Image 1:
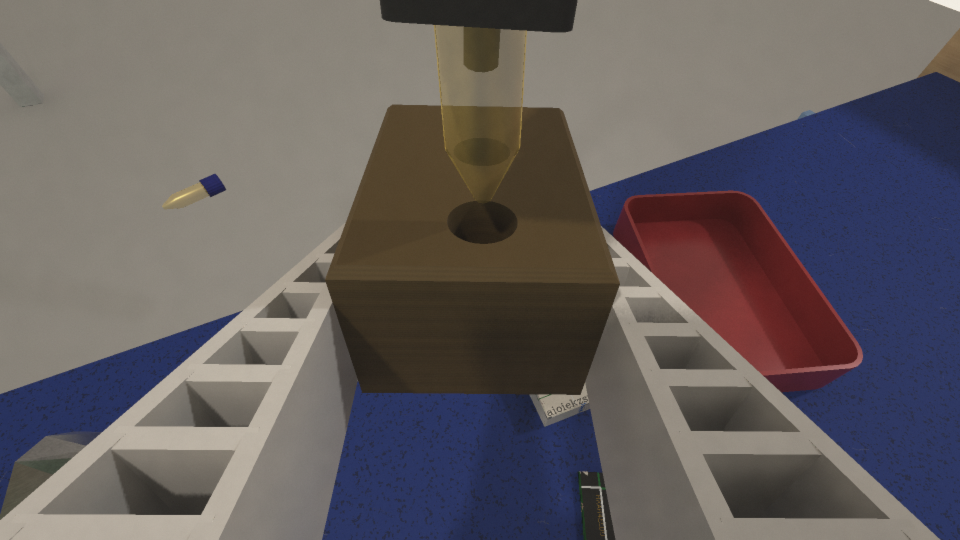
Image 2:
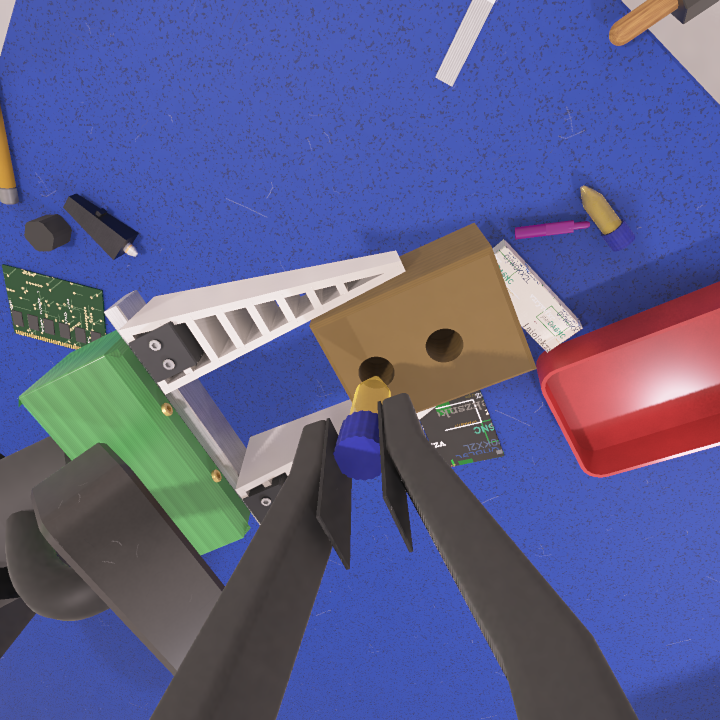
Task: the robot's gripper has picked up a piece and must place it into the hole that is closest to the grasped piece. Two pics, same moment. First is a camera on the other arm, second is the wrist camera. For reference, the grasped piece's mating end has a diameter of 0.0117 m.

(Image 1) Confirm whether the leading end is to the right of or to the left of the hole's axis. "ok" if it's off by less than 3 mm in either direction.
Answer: ok
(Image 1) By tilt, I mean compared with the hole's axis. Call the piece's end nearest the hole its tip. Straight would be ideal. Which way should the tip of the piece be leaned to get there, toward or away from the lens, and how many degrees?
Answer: Toward the lens, 4°
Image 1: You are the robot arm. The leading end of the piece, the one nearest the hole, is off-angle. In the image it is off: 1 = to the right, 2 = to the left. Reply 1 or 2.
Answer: 1
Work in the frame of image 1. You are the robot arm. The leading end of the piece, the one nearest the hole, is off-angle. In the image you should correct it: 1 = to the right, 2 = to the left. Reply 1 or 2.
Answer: 2
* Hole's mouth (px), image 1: [482, 220]
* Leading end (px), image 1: [483, 197]
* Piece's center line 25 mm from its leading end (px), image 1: [480, 45]
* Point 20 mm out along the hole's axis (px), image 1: [485, 113]
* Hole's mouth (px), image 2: [376, 372]
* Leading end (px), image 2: [376, 379]
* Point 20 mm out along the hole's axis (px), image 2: [375, 402]
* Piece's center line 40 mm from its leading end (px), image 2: [362, 448]
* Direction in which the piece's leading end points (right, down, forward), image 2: [0.13, -0.44, 0.89]
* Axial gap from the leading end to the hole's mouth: 5 mm
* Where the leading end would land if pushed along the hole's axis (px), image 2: [376, 372]
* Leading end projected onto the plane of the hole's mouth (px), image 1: [482, 221]
